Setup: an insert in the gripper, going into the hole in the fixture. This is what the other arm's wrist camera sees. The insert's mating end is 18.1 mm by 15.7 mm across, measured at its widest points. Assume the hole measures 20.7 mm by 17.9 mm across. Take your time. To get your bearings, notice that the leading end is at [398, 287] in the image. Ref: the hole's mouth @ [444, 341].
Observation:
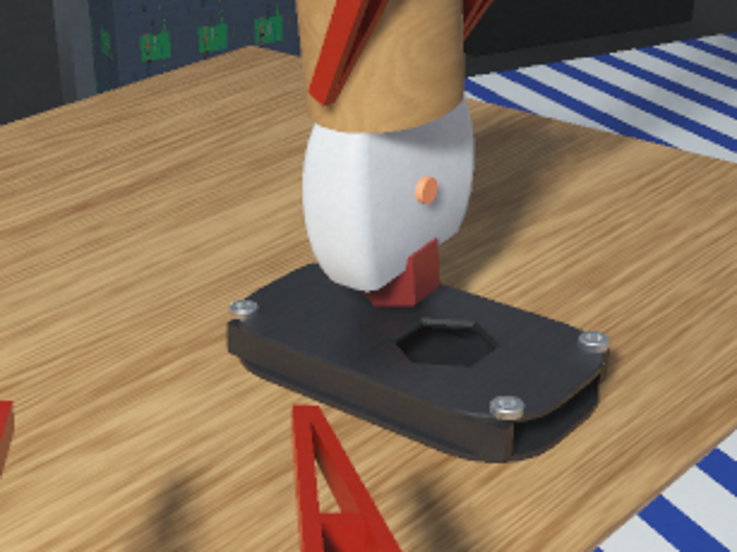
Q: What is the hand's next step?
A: Swing the insert's back end 5° right and 4° away from the camera, pivoting on its leading end. Move the insert 10.2 mm right and 19.0 mm toward the camera. Then guide it straight in.
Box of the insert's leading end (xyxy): [360, 270, 436, 305]
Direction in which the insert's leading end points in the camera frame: [0.13, 0.83, 0.55]
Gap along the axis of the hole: 2.5 mm
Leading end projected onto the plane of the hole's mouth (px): [397, 298]
